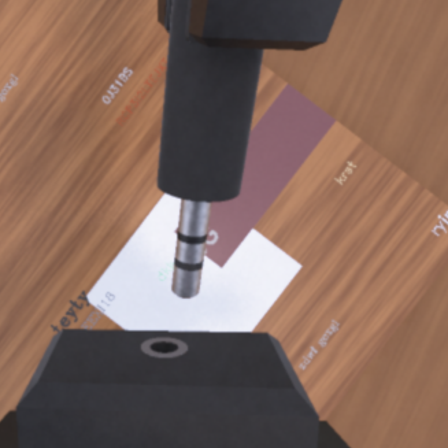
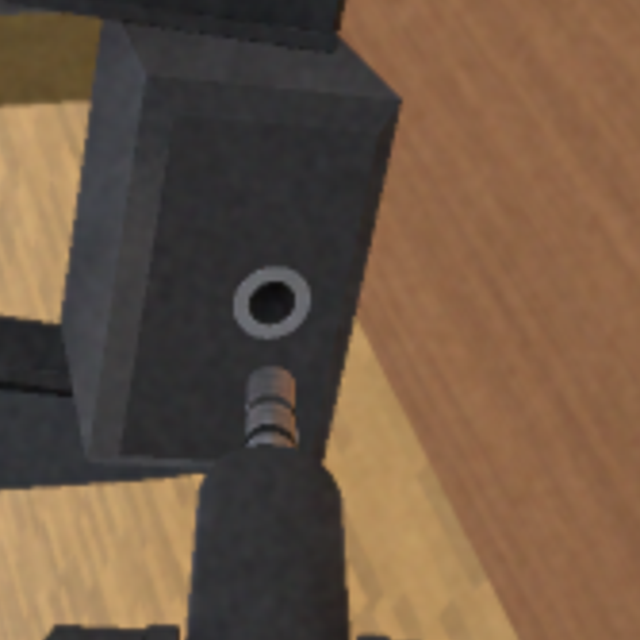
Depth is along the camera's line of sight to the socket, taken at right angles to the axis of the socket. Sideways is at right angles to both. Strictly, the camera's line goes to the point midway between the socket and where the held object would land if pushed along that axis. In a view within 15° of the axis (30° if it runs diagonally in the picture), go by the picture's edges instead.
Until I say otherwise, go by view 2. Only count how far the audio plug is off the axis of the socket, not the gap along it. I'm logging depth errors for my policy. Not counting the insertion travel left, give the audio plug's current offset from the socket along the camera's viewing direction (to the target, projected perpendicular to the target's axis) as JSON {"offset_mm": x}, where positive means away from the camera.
{"offset_mm": 1.3}

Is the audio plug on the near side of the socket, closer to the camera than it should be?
No

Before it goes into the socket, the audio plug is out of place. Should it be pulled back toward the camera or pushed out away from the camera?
Pulled back

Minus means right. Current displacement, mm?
2.6 mm

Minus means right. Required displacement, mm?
-2.6 mm

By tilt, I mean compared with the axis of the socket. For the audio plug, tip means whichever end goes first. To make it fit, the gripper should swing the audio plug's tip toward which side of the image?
Left

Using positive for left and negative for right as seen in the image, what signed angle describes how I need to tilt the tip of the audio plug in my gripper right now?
13.4°

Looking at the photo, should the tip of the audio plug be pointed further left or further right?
It should be pointed further left.
